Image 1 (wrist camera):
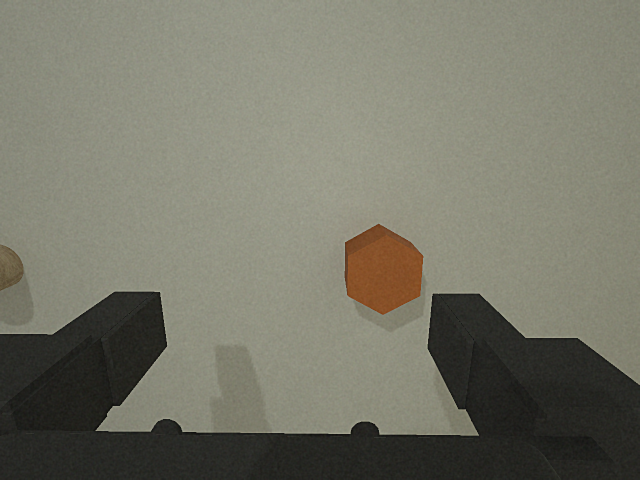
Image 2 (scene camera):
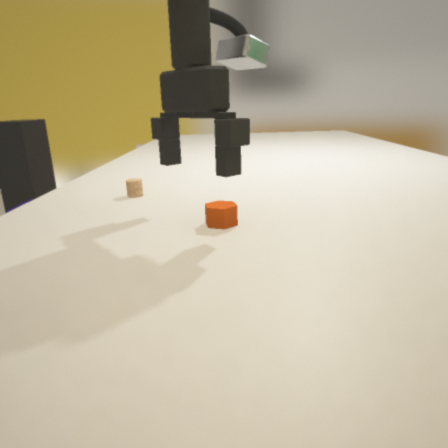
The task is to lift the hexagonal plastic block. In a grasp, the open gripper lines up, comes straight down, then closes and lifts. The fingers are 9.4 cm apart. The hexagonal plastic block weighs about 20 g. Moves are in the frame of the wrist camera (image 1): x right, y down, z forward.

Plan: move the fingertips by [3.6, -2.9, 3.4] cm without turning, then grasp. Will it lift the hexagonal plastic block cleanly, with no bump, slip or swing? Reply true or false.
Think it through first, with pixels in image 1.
Open fingertips: [277, 238] and [484, 239]
Their height above the table: 1.7 cm
Way in: clear.
The fingers overlap it by 0.6 cm from their tips.
Width at the pads: 3.2 cm
Once gripped, the pads press on it head-on.
Weight: about 20 g
Center of mass: [380, 267], 1.2 cm horizontally from the middle of where it's gripped
The pads can hold that.
Answer: true
